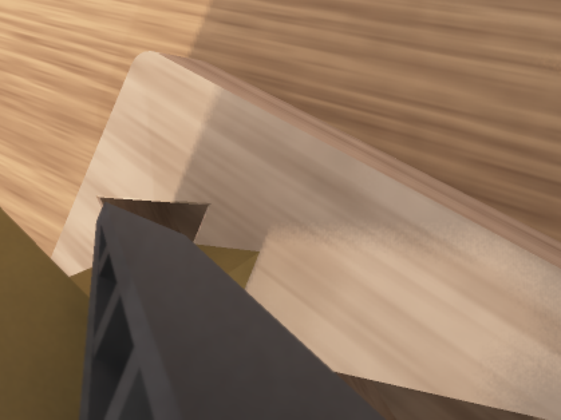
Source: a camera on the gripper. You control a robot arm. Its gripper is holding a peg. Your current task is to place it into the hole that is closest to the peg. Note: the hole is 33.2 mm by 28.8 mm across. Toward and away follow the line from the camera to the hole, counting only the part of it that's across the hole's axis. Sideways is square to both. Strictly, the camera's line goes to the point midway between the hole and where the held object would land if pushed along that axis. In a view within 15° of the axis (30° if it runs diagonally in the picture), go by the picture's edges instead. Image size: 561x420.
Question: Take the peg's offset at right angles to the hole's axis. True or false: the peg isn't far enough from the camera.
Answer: True
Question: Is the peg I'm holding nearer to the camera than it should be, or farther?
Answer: It's nearer than it should be.
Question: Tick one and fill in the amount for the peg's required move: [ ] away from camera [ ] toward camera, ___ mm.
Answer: Away from camera, 10.3 mm
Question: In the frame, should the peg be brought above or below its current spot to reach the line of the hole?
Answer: Above
